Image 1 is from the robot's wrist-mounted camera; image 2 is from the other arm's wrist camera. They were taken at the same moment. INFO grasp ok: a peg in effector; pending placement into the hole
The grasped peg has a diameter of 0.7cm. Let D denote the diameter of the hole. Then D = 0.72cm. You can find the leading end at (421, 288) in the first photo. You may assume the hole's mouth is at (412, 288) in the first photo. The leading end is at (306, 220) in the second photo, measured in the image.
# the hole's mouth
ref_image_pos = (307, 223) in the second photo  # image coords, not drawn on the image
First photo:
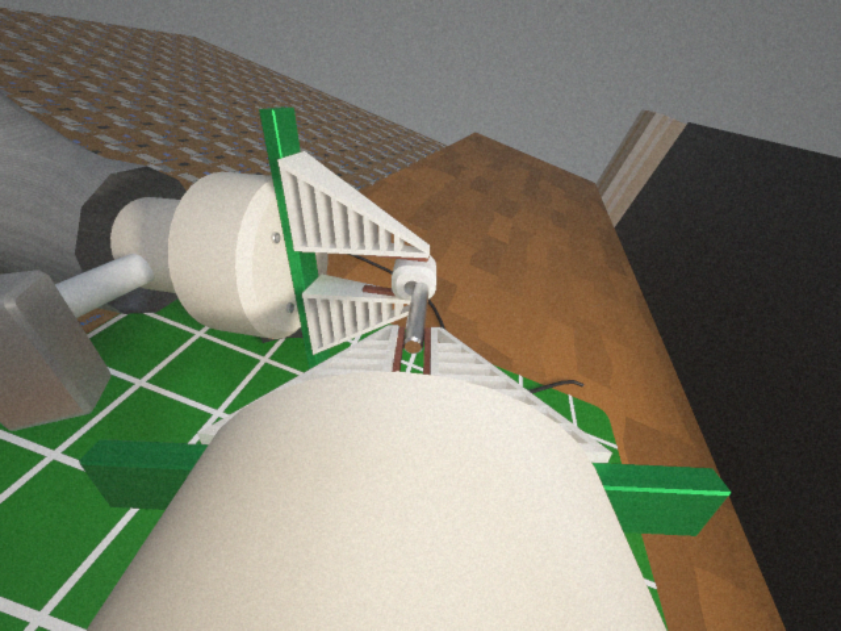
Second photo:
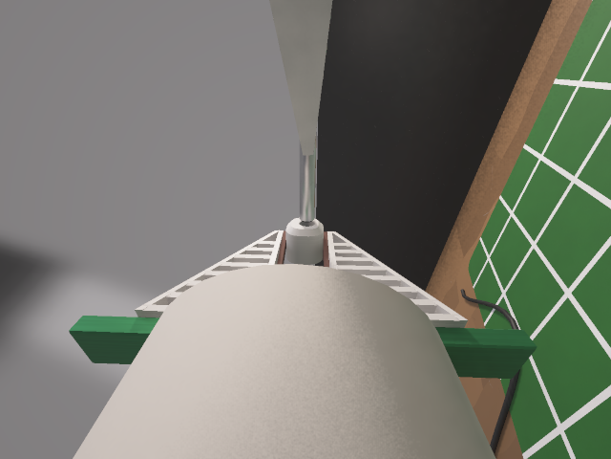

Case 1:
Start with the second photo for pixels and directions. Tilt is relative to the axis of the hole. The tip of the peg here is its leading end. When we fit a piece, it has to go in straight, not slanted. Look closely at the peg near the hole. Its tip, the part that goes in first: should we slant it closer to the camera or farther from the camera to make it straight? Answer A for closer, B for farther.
A
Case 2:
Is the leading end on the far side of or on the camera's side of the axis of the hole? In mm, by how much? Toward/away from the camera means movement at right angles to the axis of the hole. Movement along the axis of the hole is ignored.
far side, 3.8 mm
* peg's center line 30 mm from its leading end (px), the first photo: (415, 329)
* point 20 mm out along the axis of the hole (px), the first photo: (409, 314)
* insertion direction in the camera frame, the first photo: [0.03, -0.55, 0.83]
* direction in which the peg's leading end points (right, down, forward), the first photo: [0.07, -0.55, 0.83]
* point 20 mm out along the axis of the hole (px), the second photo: (307, 179)
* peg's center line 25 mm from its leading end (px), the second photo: (307, 165)
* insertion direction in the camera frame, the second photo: [-0.01, 0.93, 0.38]
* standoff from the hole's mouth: 0.2 mm
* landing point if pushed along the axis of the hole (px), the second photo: (306, 220)
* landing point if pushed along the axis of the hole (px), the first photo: (421, 288)
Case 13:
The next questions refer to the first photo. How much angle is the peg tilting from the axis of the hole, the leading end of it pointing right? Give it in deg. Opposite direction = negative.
2
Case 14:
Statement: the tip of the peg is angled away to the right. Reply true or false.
true
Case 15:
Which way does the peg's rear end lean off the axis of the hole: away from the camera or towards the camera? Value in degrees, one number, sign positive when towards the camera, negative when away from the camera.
0
